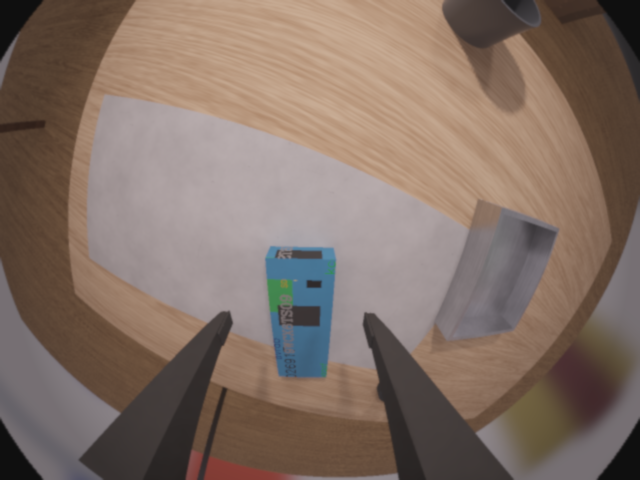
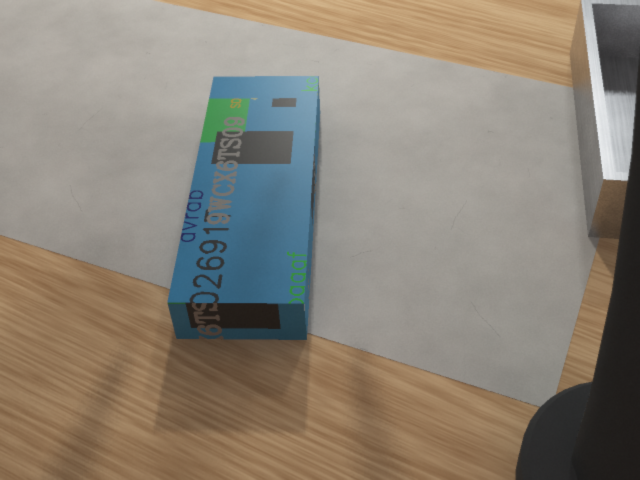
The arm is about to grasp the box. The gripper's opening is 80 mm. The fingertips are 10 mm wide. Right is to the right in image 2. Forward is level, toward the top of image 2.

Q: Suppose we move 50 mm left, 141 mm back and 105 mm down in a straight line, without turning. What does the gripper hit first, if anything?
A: The box
